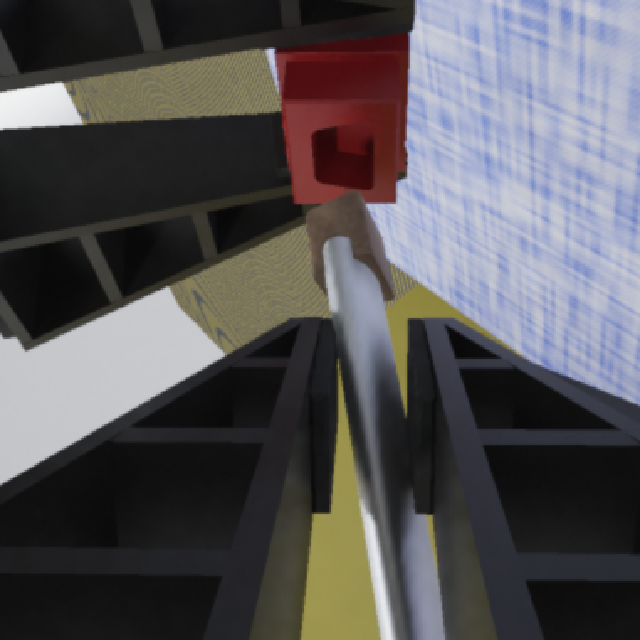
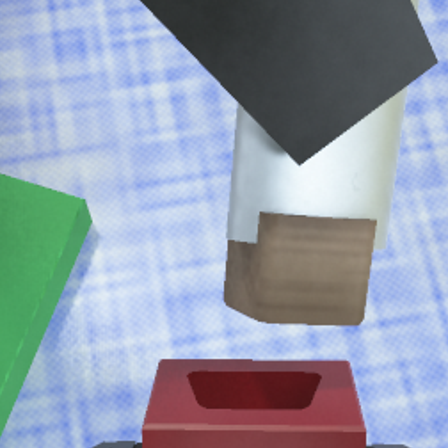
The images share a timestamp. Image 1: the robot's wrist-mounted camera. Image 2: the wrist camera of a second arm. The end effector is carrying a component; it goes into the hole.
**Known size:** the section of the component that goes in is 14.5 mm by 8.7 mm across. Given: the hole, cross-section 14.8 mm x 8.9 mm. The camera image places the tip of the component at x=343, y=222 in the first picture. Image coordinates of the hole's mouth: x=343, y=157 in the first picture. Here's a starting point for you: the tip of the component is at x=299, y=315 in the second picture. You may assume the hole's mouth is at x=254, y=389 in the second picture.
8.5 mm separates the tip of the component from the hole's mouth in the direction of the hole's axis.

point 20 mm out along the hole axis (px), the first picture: x=340, y=270
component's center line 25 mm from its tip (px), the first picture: x=371, y=385
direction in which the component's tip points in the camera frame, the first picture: [-0.15, -0.83, 0.54]
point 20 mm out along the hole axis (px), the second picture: x=255, y=203
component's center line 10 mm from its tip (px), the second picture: x=310, y=216
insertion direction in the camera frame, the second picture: [0.00, 0.91, 0.41]
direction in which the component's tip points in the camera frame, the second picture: [-0.09, 0.96, 0.26]
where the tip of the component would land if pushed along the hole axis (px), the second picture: x=296, y=390
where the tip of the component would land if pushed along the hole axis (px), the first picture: x=344, y=178
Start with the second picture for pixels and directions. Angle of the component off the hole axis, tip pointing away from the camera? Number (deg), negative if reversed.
-10
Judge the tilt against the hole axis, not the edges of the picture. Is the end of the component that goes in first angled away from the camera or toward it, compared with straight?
toward
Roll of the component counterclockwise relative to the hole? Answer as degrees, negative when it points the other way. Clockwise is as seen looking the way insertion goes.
15
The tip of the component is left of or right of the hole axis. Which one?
right
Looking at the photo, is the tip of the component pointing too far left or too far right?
It's pointing too far left.
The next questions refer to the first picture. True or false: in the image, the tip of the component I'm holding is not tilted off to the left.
False
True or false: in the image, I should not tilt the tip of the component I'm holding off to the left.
True
